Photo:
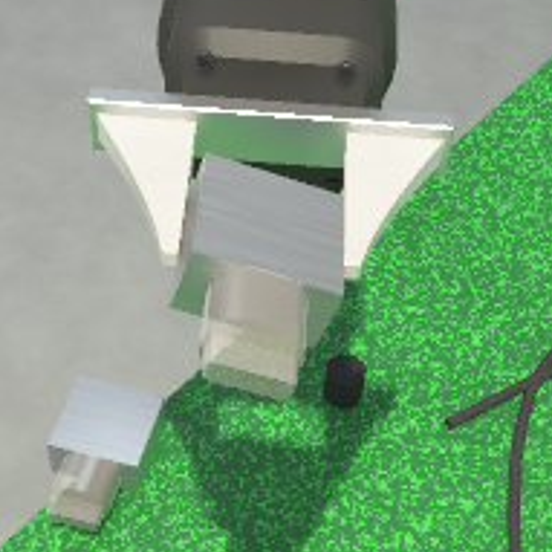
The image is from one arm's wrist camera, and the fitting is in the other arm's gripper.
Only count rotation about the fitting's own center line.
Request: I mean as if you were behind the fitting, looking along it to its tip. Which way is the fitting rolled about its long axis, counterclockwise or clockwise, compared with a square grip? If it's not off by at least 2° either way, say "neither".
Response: Counterclockwise
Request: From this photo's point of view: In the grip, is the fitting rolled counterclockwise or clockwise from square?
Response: Clockwise
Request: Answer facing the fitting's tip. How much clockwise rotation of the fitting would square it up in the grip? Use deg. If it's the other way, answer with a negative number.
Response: -17
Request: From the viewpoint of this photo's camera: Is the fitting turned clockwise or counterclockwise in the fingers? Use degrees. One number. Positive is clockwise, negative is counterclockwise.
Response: 17
